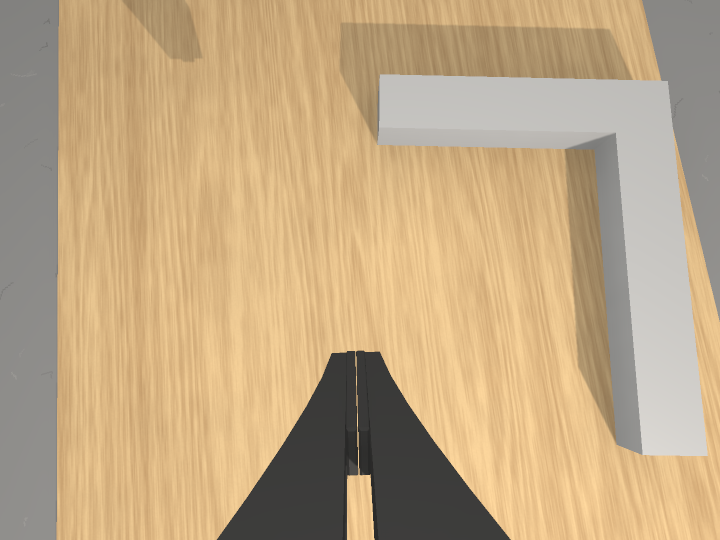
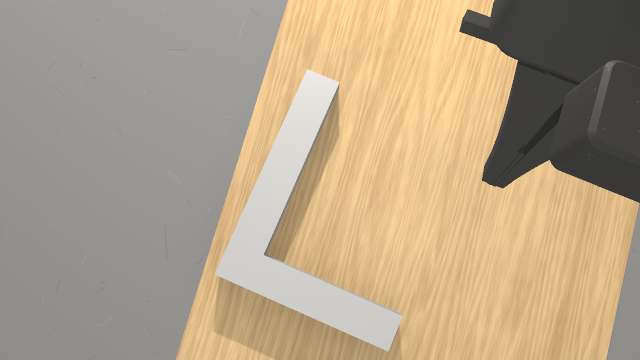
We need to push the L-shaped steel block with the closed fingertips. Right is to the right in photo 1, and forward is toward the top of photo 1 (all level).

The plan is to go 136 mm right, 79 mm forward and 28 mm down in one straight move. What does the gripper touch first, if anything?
Nothing
